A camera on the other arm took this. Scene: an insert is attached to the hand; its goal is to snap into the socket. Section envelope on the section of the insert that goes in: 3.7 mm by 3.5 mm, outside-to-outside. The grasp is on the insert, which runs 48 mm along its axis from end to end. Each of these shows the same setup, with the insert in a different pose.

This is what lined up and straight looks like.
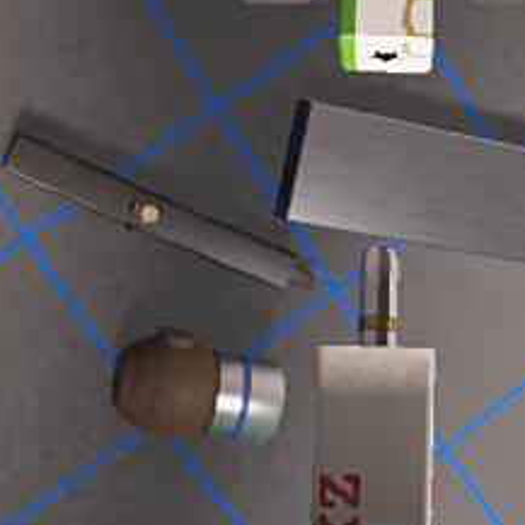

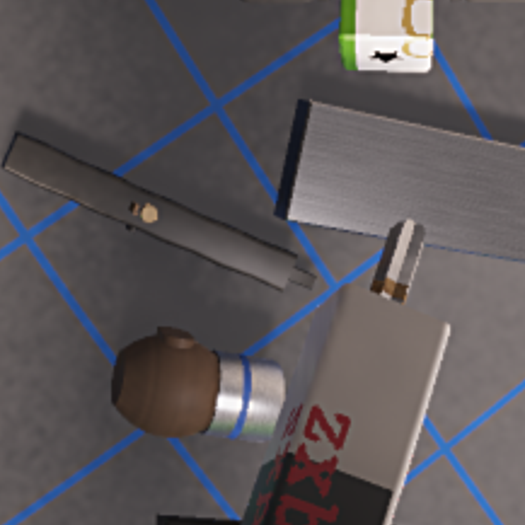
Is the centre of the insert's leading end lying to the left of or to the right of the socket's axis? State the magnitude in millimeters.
Right, 3.1 mm

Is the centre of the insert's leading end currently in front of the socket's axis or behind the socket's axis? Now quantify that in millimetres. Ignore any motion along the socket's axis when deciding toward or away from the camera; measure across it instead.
In front, 0.2 mm
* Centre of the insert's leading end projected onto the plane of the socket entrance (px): [416, 56]
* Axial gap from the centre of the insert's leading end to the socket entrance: 17.5 mm

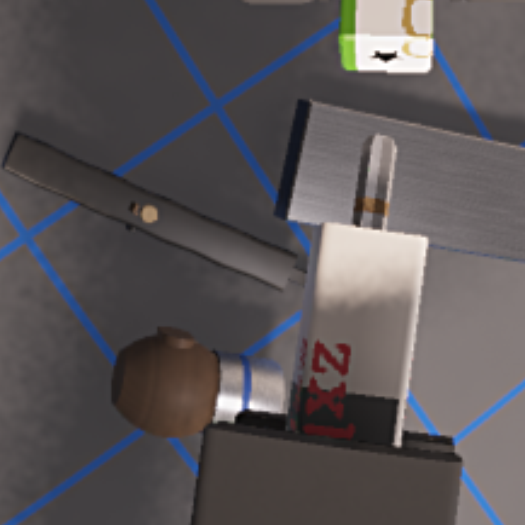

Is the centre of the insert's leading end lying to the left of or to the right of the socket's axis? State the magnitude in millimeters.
Left, 0.1 mm

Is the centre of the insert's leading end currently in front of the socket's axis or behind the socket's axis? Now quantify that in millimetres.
Behind, 6.8 mm
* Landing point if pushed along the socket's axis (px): [383, 78]
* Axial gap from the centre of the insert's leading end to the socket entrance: 6.5 mm

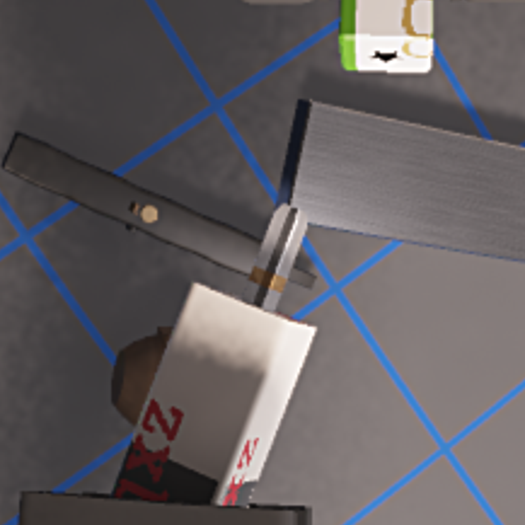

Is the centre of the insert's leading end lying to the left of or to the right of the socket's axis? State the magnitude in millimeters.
Left, 8.5 mm
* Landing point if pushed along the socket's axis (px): [302, 54]
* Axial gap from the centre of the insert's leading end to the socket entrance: 16.1 mm

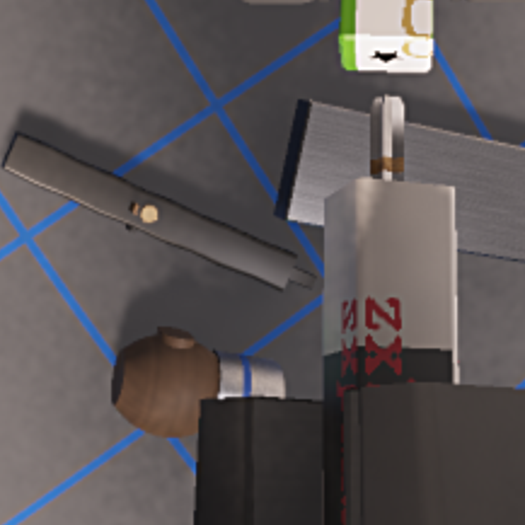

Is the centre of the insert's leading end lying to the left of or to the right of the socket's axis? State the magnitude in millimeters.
Right, 0.4 mm

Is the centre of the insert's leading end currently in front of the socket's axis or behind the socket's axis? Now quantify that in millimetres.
Behind, 5.6 mm
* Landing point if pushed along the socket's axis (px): [389, 74]
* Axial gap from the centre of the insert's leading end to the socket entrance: 2.7 mm

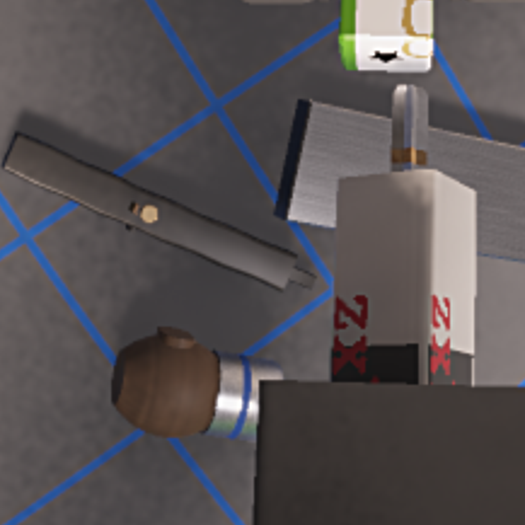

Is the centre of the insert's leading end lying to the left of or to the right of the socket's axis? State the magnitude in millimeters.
Right, 2.6 mm

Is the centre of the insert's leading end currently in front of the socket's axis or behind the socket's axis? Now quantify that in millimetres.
Behind, 1.0 mm
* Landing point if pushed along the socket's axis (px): [410, 60]
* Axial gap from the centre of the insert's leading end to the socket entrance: 3.0 mm

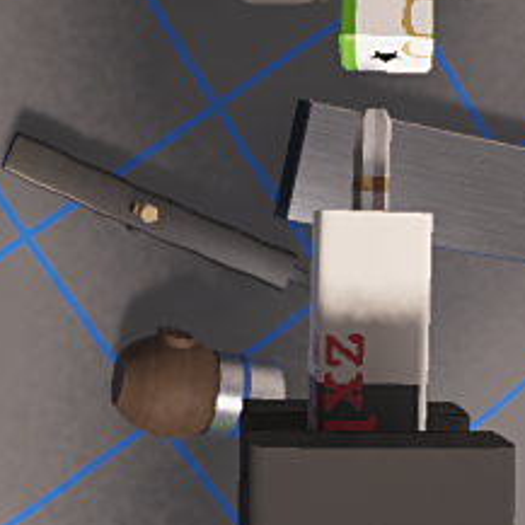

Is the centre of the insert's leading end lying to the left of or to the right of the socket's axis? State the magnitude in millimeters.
Left, 1.0 mm

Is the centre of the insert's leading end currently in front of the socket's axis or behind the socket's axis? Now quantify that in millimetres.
Behind, 0.1 mm
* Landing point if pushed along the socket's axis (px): [375, 56]
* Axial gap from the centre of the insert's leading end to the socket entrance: 5.7 mm

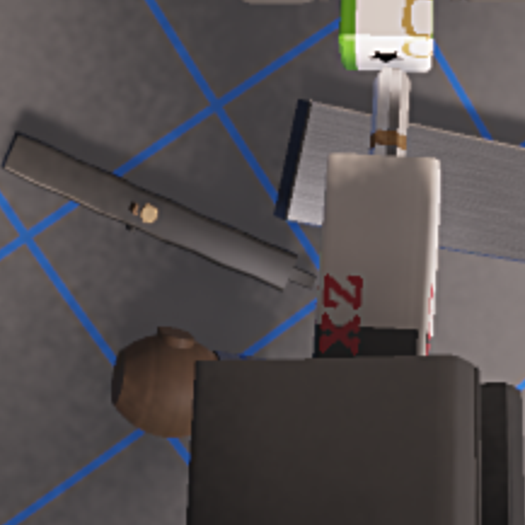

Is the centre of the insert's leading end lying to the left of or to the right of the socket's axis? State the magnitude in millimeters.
Right, 0.7 mm

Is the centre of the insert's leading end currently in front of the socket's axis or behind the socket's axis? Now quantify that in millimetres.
Behind, 1.0 mm
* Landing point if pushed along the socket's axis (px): [392, 60]
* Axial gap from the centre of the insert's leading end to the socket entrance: 1.1 mm
